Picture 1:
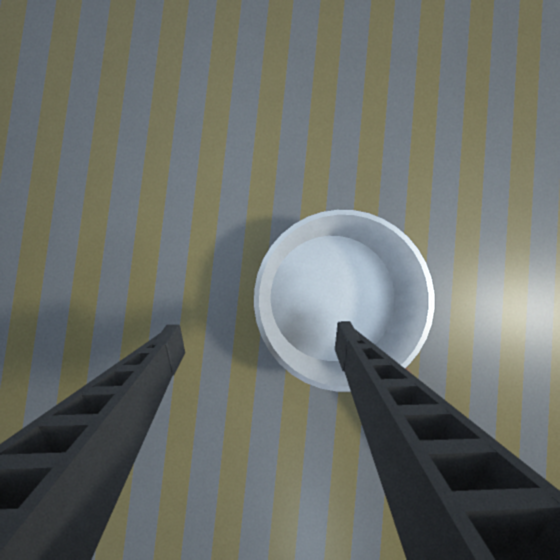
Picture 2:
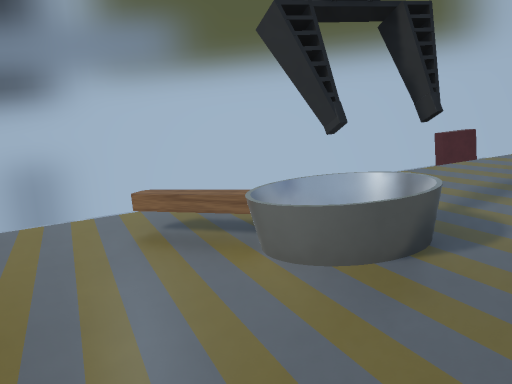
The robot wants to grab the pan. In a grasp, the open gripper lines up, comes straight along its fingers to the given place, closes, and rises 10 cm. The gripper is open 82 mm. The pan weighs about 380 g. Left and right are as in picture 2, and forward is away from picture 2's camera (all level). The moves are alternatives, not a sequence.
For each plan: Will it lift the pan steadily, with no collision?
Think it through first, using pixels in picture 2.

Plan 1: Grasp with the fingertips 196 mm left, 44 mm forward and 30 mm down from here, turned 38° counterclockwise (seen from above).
Open fingertips: (107, 187) and (169, 171)
Their height above the table: 44 mm
Way in: clear.
Between the pads: nothing. They close 9 mm short of it.
Answer: No

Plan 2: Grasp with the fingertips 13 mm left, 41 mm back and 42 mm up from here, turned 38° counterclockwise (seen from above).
Open fingertips: (364, 57) and (391, 62)
Their height above the table: 117 mm
Way in: clear.
Between the pads: nothing. They close 84 mm short of it.
Answer: No
